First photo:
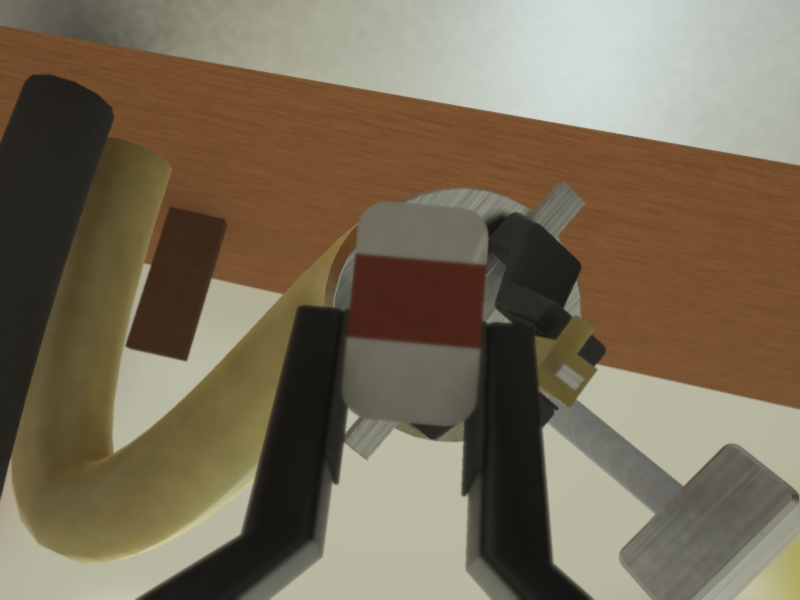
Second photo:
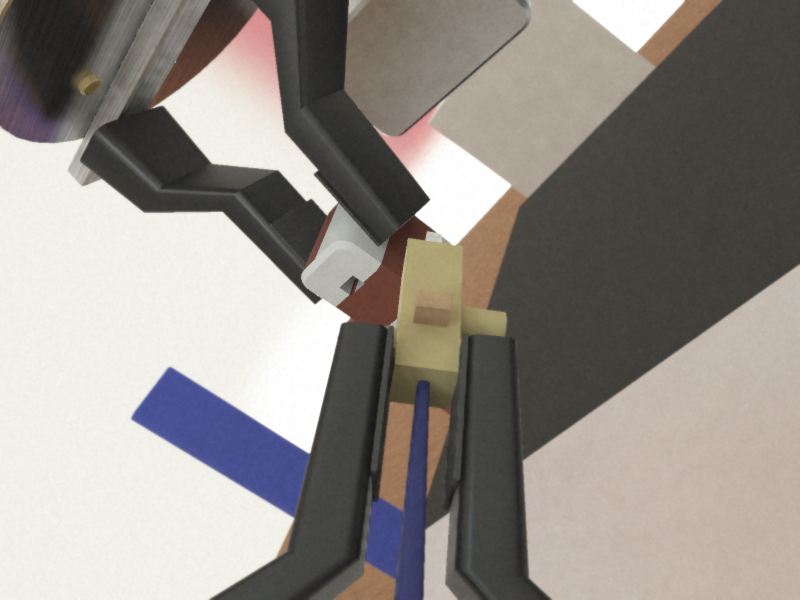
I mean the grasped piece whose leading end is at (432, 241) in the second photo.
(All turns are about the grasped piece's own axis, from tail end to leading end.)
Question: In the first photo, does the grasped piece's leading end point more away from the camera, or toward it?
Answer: Toward
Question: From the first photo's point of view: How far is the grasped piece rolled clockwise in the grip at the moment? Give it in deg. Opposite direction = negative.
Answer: -4
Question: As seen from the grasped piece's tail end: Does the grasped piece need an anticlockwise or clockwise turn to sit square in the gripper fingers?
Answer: Anticlockwise
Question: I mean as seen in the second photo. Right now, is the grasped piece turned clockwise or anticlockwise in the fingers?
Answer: Clockwise
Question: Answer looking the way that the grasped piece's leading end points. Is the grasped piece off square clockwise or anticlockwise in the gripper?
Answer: Clockwise
